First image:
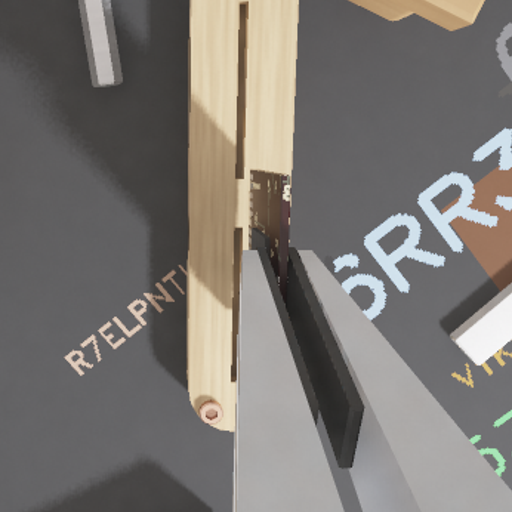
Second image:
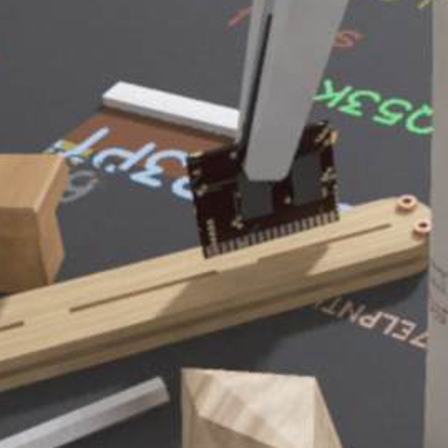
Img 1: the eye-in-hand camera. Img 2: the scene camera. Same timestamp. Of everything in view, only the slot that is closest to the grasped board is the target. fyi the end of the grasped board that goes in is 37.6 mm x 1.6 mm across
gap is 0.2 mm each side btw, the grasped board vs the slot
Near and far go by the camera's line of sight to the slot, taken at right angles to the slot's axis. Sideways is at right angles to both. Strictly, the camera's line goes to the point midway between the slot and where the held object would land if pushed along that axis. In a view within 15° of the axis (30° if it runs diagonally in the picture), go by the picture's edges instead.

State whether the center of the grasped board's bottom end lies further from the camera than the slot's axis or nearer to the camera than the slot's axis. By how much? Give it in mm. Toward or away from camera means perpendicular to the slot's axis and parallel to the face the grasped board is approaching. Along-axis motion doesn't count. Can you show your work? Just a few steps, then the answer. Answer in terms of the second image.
The second image: leading end at [272, 238], slot at [325, 242]
The first image: leading end at [251, 253], slot at [236, 306]
Let g be the gap along the axis, d the offset away from the second image's camera, and s the offset to the right in the second image
s ≈ -13.9 mm
In the second image it looks 2.1 mm out along the axis: 0.78 g + 0.63 d + 0.02 s = 2.1
In the first image it looks 7.9 mm across the axis (right is positive): 0.78 d - 0.62 s = 7.9
Solving: g = 3.8 mm, d = -0.9 mm
Answer: 0.9 mm nearer

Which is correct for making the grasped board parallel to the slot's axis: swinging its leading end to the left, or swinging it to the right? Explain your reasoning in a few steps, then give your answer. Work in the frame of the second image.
Leading end at [272, 238]
10 mm back along its center line: [268, 209]
If it were straight, that would be at [269, 209]
The difference has a component of 1.3 px to the left
At about 3.86 px/mm, that's 1.3 / 3.86 = 0.3 mm
Its rear end leans asin(0.3 / 10) = 2° that way, so its leading end points to the right
Answer: Left

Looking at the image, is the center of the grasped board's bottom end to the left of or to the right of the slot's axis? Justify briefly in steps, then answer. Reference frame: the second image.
Leading end at [272, 238], slot at [325, 242]
Gap along the axis ≈ 3.7 mm
Pushed straight in, it lands at [273, 249]
Its miss has a component of 51.9 px to the left
Scale that way ≈ 3.74 px/mm
Offset = 51.9 / 3.74 = 13.9 mm
Answer: Left
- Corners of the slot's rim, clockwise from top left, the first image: [234, 227], [243, 227], [239, 382], [230, 382]
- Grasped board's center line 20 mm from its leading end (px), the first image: [268, 271]
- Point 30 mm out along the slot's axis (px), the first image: [257, 354]
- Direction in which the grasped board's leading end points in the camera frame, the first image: [-0.02, -0.16, 0.99]
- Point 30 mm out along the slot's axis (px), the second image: [318, 151]
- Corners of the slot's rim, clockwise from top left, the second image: [256, 258], [389, 222], [392, 227], [258, 262]
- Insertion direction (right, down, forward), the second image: [0.01, 0.84, 0.54]
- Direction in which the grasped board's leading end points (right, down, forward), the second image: [0.04, 0.84, 0.54]
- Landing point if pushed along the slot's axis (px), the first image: [249, 250]
